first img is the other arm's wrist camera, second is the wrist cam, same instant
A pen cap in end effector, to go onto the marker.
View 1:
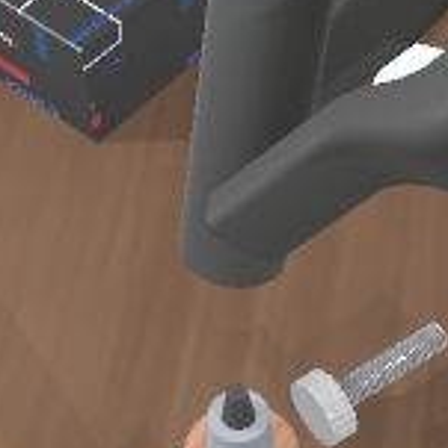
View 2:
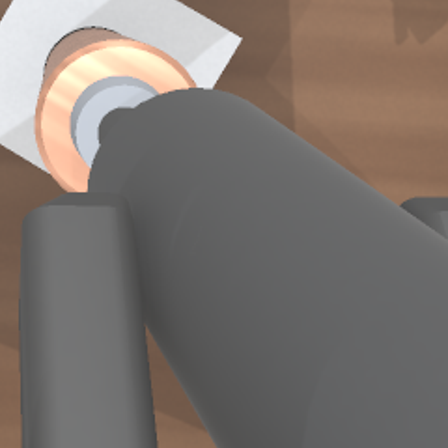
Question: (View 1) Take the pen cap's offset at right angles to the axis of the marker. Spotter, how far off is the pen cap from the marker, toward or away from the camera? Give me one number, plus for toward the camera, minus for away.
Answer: -2.2 mm
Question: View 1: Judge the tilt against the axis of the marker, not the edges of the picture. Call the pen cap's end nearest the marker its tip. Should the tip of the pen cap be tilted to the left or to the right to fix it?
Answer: The tip should be tilted to the right.
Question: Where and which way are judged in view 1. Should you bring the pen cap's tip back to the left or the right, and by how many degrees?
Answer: The right, 9°
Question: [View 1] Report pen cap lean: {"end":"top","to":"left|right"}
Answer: {"end":"top","to":"right"}
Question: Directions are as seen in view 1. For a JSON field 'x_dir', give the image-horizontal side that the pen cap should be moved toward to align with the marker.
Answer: left
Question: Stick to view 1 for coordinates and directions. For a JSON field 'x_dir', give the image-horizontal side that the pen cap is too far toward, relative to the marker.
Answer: right
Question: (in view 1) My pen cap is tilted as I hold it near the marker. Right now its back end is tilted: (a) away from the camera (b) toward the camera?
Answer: a
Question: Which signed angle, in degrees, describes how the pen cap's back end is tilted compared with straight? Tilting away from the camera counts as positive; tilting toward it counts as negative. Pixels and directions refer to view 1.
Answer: +7°
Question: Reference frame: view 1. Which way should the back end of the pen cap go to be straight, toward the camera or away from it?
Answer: Toward the camera, by 7°.
